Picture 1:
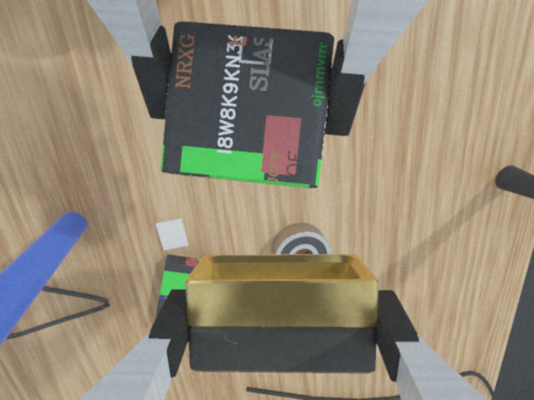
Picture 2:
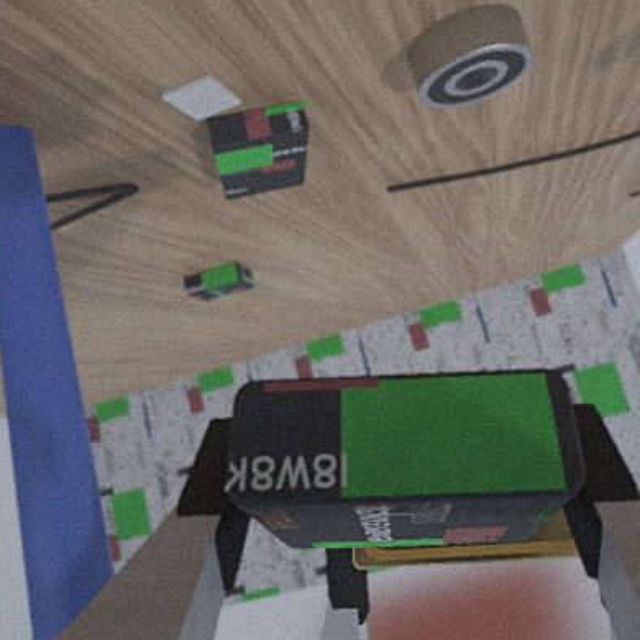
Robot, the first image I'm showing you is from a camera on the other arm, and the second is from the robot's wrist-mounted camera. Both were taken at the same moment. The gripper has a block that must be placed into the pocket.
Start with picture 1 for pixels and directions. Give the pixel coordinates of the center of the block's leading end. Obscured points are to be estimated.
(241, 180)
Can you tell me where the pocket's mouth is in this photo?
(280, 265)
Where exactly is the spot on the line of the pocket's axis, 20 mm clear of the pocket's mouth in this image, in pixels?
(279, 190)
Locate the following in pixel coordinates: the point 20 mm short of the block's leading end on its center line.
(248, 101)
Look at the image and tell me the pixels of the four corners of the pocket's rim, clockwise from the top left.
(211, 257), (349, 256), (364, 276), (198, 276)
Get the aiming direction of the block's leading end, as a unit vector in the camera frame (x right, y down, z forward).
[-0.10, 0.99, 0.03]
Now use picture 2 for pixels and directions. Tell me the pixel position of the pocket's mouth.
(470, 500)
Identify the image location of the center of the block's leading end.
(404, 497)
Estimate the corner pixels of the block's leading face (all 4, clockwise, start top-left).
(288, 459), (518, 450), (530, 537), (284, 545)
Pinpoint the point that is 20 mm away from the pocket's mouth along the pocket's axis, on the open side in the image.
(466, 492)
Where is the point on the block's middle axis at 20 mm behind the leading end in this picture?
(403, 466)
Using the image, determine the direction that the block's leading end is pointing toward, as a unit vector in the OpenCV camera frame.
[0.06, 0.53, 0.84]
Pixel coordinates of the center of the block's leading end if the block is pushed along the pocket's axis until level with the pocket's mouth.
(418, 505)
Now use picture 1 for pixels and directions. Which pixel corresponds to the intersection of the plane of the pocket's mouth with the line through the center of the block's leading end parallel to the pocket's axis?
(243, 266)
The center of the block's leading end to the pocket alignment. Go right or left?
right
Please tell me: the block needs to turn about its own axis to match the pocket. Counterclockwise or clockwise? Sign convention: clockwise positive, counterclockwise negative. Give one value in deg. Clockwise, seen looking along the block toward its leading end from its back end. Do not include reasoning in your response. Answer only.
-1
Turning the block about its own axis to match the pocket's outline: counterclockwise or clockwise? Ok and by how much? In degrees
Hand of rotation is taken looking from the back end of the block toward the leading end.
counterclockwise, 1°
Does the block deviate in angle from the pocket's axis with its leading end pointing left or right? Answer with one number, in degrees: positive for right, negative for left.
-7
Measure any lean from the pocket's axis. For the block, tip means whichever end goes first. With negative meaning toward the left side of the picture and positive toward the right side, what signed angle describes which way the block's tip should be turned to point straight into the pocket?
+7°
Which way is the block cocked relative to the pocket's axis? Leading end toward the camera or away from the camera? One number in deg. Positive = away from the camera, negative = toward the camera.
-6
